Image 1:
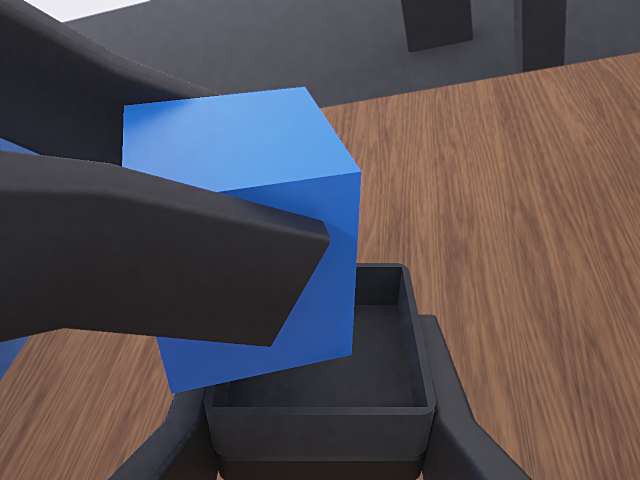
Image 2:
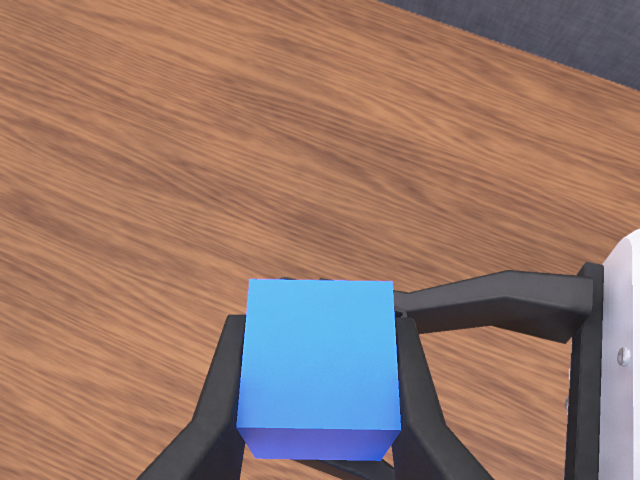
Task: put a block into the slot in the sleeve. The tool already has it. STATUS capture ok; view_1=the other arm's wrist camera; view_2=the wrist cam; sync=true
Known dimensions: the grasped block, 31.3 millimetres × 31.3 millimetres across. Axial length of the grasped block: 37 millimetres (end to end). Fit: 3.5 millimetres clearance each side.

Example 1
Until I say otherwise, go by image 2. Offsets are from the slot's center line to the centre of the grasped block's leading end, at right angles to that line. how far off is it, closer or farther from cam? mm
closer, 13.8 mm
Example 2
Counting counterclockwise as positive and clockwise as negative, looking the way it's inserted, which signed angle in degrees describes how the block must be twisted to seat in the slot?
-15°
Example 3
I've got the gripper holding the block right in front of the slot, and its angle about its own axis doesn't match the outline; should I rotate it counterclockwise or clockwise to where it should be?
Rotate it 15° clockwise.
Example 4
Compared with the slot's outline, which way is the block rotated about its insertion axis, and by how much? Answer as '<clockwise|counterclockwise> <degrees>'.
counterclockwise 15
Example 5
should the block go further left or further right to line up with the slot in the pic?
further right
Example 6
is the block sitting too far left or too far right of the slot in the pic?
too far left
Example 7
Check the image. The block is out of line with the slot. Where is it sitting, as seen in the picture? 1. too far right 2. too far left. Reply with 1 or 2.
2
